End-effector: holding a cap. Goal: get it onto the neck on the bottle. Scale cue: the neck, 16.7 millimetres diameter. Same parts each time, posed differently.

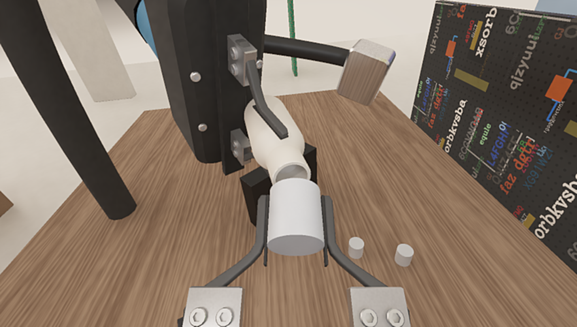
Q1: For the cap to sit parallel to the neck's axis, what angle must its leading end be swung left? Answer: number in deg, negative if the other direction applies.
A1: 18
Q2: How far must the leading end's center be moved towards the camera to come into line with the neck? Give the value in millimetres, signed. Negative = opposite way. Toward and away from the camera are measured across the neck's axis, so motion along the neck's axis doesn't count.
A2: 3.1
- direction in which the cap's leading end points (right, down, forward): [0.00, -0.78, 0.62]

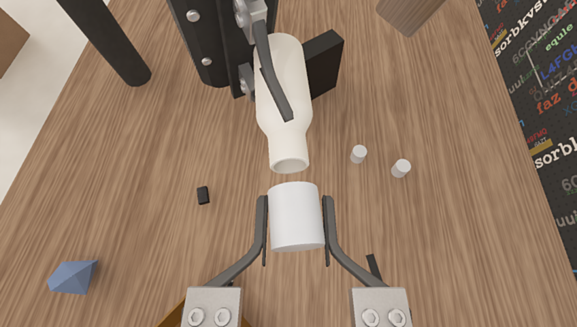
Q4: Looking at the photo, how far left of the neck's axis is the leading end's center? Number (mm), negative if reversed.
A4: -0.1
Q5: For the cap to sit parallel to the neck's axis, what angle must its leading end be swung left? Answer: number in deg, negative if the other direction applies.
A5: 0
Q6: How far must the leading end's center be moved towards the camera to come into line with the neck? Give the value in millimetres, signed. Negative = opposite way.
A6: 0.0
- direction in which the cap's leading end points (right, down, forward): [-0.09, -0.90, 0.43]

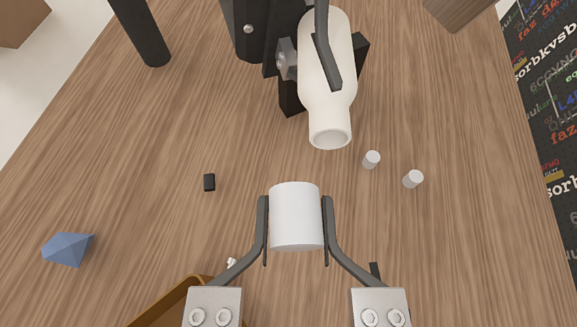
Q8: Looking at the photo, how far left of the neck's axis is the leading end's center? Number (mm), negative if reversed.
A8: 15.2
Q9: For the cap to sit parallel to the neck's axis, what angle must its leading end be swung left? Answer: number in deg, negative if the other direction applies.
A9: -4
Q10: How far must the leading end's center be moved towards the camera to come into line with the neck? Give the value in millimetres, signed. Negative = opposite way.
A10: 9.3
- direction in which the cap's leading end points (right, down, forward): [-0.05, -0.90, 0.43]

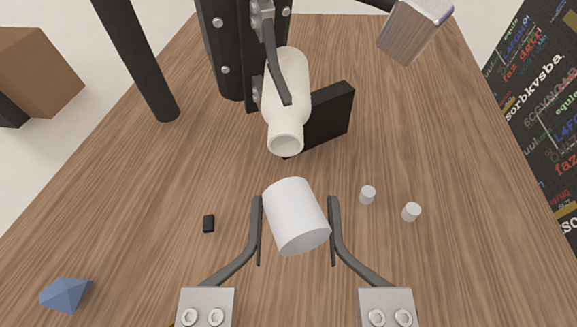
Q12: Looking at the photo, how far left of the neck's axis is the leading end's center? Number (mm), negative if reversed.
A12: 0.0
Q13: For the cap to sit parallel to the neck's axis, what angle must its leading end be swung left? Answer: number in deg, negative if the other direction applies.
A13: -21
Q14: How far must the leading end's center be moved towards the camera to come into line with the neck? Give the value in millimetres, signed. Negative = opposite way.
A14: 1.7
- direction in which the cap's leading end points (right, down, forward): [-0.35, -0.74, 0.58]

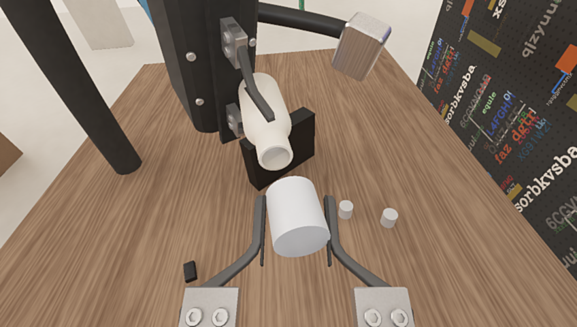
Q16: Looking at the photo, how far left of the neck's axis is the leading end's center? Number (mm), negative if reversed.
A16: -2.0
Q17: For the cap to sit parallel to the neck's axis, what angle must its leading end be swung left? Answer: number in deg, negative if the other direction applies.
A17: 1
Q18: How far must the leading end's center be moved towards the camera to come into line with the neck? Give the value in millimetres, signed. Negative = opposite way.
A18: -1.6
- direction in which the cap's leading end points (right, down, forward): [-0.18, -0.68, 0.71]

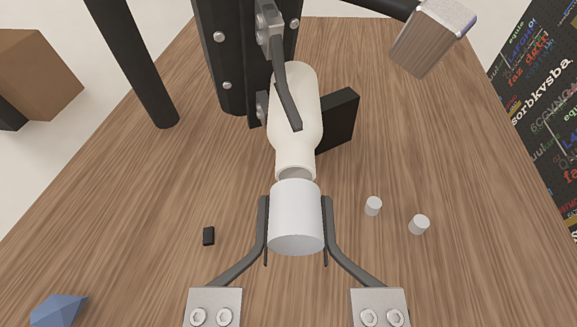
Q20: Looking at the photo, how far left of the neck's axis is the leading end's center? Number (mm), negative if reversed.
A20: 0.3
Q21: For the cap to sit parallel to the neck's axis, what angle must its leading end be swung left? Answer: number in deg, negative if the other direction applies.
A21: 0
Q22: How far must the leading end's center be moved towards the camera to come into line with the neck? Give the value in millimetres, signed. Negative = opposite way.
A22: 3.8
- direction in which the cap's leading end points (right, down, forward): [0.00, -0.78, 0.62]

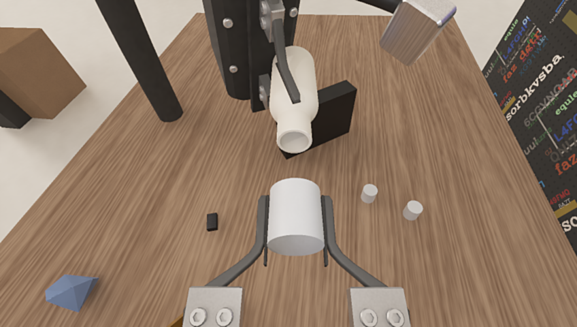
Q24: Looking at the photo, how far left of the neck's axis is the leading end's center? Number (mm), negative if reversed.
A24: 0.0
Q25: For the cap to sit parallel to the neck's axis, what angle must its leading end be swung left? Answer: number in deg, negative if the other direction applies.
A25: 0
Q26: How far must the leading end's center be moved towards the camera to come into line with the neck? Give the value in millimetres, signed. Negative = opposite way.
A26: 0.0
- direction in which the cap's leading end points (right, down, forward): [0.00, -0.78, 0.62]

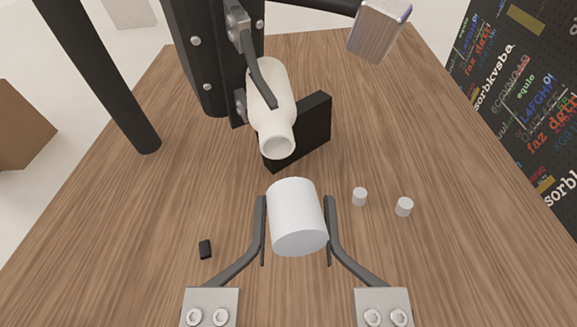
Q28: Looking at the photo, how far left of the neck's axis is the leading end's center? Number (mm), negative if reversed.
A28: -2.2
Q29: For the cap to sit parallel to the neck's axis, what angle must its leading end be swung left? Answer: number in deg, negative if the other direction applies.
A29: -1
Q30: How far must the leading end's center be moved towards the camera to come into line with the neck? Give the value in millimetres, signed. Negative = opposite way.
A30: 1.8
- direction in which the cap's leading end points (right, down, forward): [-0.16, -0.73, 0.67]
